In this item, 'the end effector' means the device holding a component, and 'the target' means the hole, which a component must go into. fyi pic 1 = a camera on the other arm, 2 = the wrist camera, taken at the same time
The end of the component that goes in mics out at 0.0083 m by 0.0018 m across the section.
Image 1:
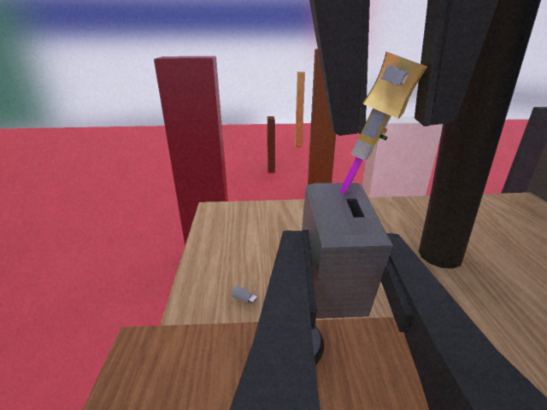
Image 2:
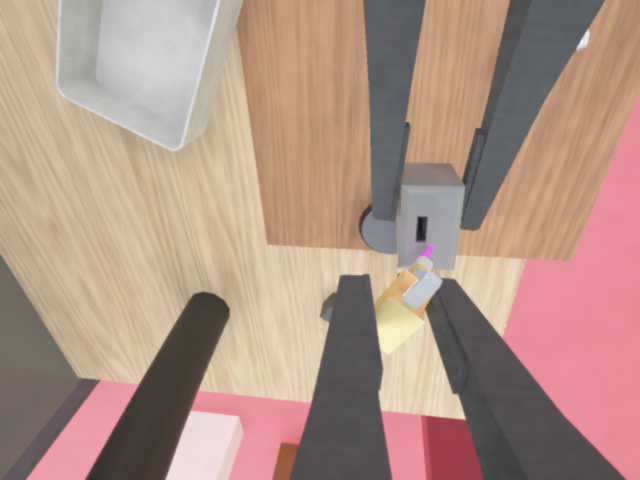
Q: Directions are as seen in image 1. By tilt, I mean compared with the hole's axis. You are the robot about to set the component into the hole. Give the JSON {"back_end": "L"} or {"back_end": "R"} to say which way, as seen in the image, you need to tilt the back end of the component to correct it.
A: {"back_end": "L"}
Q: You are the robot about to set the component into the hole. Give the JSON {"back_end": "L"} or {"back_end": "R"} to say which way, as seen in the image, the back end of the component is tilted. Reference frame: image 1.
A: {"back_end": "R"}
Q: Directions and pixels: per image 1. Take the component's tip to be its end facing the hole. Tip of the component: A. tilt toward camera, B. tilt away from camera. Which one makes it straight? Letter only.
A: B
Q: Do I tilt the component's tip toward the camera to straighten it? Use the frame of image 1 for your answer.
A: No.
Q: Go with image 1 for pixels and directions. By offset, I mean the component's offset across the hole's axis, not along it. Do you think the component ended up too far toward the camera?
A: No
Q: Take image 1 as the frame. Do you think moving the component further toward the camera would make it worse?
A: No
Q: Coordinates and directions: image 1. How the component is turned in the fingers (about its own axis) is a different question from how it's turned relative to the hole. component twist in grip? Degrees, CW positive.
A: +26°
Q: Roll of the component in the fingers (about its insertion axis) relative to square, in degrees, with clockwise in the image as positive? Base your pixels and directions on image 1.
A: 26°
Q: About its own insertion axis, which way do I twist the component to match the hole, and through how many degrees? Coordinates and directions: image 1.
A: Counterclockwise, through 31 degrees.
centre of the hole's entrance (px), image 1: (354, 207)
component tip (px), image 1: (344, 189)
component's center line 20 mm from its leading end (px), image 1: (370, 136)
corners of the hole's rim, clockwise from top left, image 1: (347, 199), (355, 199), (363, 216), (354, 216)
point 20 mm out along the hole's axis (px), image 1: (366, 153)
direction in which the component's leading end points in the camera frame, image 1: [-0.30, 0.82, 0.49]
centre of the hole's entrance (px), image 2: (421, 229)
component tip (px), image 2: (425, 252)
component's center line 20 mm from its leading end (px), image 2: (411, 281)
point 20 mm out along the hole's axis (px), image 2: (426, 254)
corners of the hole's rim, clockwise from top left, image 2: (418, 217), (426, 217), (424, 241), (416, 241)
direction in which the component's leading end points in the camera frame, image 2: [0.45, -0.45, 0.77]
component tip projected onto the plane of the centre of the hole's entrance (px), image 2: (425, 249)
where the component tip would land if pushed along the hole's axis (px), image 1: (343, 193)
